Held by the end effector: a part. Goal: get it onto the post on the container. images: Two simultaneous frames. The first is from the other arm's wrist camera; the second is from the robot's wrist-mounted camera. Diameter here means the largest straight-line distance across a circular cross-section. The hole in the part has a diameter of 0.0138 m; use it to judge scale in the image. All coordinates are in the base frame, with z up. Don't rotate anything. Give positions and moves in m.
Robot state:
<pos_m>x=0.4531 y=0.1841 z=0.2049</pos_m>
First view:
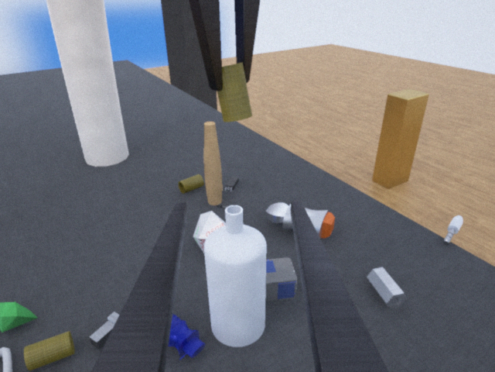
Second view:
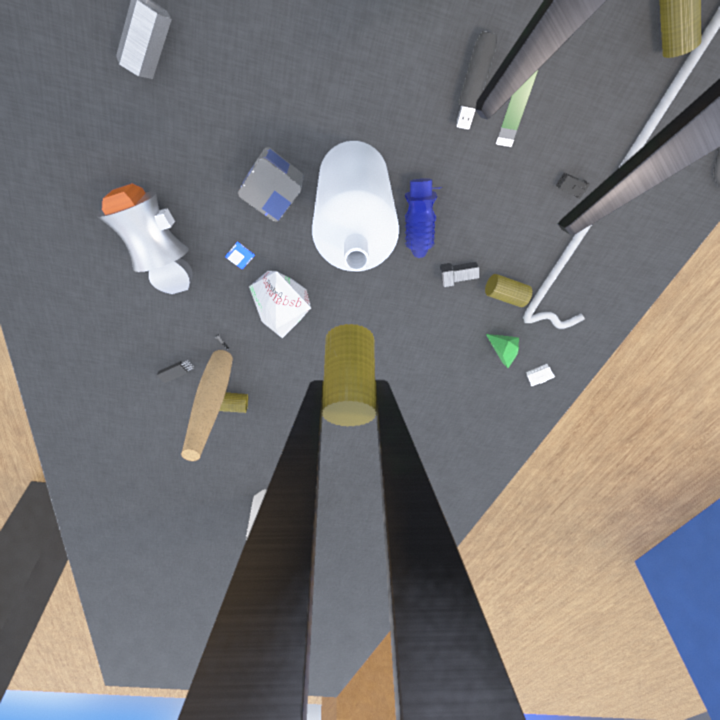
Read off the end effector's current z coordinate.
0.2049
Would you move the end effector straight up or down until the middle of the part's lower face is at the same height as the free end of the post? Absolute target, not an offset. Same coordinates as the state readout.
x=0.4531 y=0.1841 z=0.1377
